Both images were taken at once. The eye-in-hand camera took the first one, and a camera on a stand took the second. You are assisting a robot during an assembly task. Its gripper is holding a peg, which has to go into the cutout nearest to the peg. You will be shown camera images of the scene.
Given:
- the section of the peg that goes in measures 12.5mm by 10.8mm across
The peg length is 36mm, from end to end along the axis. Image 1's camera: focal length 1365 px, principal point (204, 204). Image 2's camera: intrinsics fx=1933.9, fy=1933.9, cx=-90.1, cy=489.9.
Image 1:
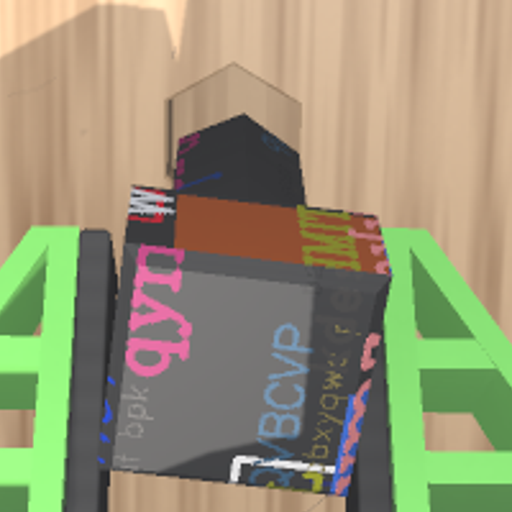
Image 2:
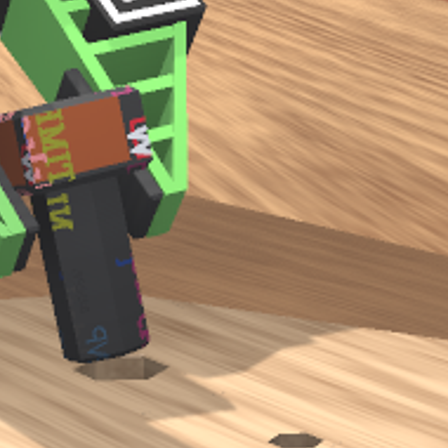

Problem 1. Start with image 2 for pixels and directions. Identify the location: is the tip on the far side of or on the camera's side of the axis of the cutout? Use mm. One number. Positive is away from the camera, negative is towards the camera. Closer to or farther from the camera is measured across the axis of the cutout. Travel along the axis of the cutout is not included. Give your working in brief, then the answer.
Tip at (107, 354), cutout at (120, 367)
Gap along the axis ≈ 1.2 mm
Pushed straight in, it lands at (108, 363)
Its miss has a component of 4.5 px away from the camera
Scale that way ≈ 1.98 px/mm
Offset = 4.5 / 1.98 = 2.3 mm
Answer: 2.3
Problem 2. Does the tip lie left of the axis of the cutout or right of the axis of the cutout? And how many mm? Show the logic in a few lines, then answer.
Tip at (107, 354), cutout at (120, 367)
Gap along the axis ≈ 1.2 mm
Pushed straight in, it lands at (108, 363)
Its miss has a component of 12.7 px left
Scale that way ≈ 7.11 px/mm
Offset = 12.7 / 7.11 = 1.8 mm
Answer: Left, 1.8 mm
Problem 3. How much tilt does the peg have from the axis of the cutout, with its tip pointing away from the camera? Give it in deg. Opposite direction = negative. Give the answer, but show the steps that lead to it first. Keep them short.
If it were straight, the peg would be seen about 74° from end-on
It's seen about 82° from end-on
Its back end leans 82 - 74 = 8° away from the camera, so its tip points towards the camera
Answer: -8
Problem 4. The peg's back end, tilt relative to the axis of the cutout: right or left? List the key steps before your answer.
Tip at (107, 354)
30 mm back along its center line: (64, 145)
If it were straight, that would be at (103, 143)
The difference has a component of 39.9 px left
At about 7.29 px/mm, that's 39.9 / 7.29 = 5.5 mm
Its back end leans asin(5.5 / 30) = 11° that way, so its tip points right
Answer: Left
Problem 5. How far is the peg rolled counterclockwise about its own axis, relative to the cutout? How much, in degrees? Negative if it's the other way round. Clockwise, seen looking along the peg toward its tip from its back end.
-7
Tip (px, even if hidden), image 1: (234, 174)
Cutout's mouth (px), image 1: (232, 141)
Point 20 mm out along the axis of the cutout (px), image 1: (213, 180)
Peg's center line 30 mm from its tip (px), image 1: (238, 338)
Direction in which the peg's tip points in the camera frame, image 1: [0.01, -0.40, 0.91]
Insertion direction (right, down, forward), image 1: [0.09, -0.20, 0.98]
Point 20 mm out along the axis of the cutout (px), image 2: (118, 227)
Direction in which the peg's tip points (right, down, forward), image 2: [0.22, 0.96, 0.18]
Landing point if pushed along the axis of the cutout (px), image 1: (235, 172)
